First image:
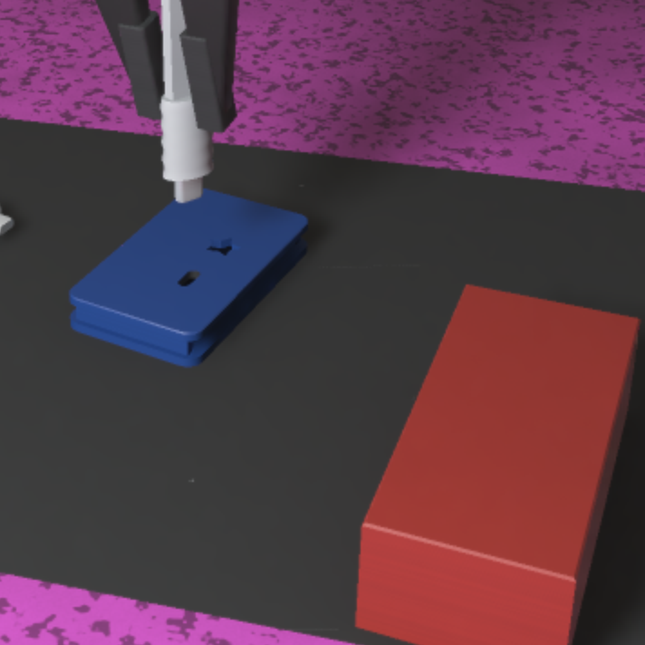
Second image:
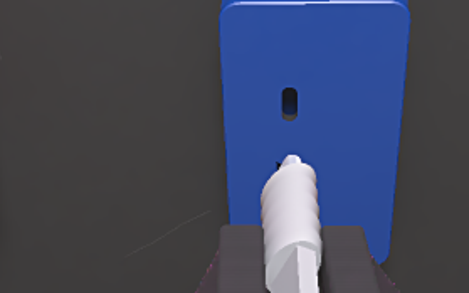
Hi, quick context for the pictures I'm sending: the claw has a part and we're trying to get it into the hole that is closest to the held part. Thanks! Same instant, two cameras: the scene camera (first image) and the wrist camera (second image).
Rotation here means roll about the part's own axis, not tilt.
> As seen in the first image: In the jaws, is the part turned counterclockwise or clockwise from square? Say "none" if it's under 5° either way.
clockwise
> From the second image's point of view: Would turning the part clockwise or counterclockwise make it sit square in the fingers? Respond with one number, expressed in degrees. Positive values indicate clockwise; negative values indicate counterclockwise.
-24
